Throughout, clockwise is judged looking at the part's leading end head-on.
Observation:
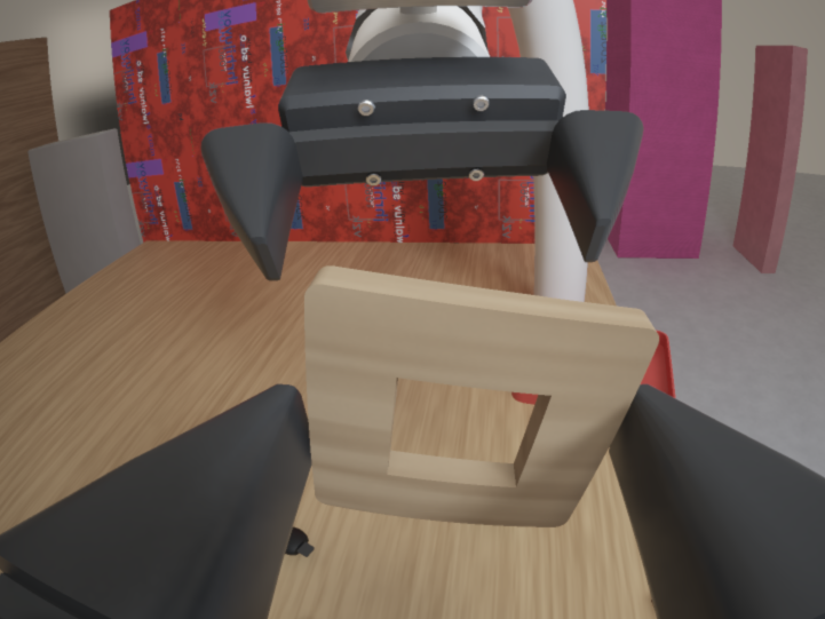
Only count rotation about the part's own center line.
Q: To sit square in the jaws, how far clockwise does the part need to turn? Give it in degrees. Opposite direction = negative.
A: 9
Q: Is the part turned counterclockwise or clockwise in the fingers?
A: Counterclockwise
